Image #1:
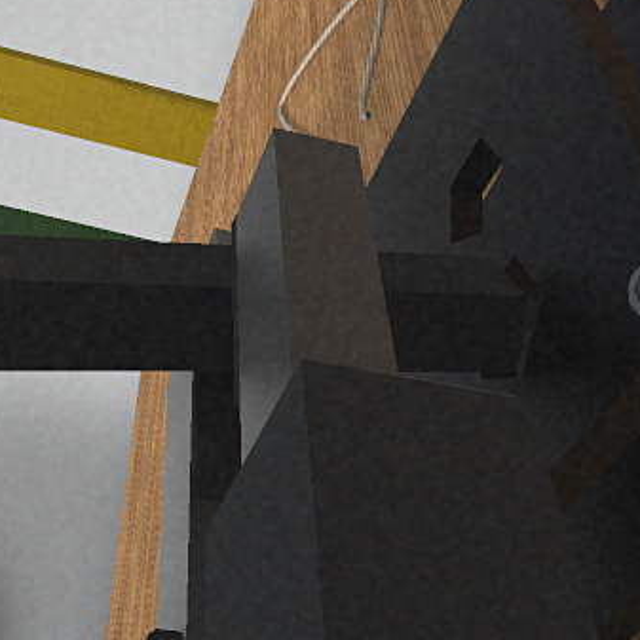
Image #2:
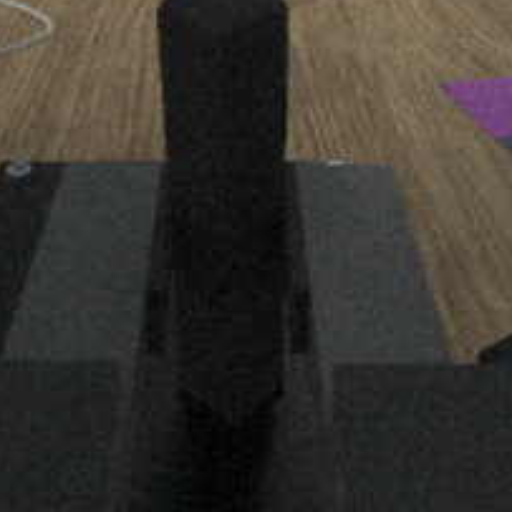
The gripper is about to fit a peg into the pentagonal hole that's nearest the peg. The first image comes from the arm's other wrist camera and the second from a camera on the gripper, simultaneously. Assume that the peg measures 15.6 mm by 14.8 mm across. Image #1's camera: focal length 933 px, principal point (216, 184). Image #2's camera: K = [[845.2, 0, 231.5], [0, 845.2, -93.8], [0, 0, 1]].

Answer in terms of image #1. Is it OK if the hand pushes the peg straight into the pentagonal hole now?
Not yet. Swing the peg's rear end 10° toward the top of the picture and 9° away from the viewer, pivoting on its tip. Then push it straight in.
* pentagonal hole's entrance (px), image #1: (506, 322)
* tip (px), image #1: (493, 319)
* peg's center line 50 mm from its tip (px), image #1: (113, 311)
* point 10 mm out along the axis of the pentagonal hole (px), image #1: (435, 305)
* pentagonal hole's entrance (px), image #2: (230, 381)
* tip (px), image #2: (232, 372)
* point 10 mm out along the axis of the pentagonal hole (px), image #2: (231, 326)
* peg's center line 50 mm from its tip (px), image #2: (225, 122)
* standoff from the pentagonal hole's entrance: 2 mm
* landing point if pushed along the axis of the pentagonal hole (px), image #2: (231, 382)
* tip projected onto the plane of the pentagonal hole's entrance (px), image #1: (507, 322)
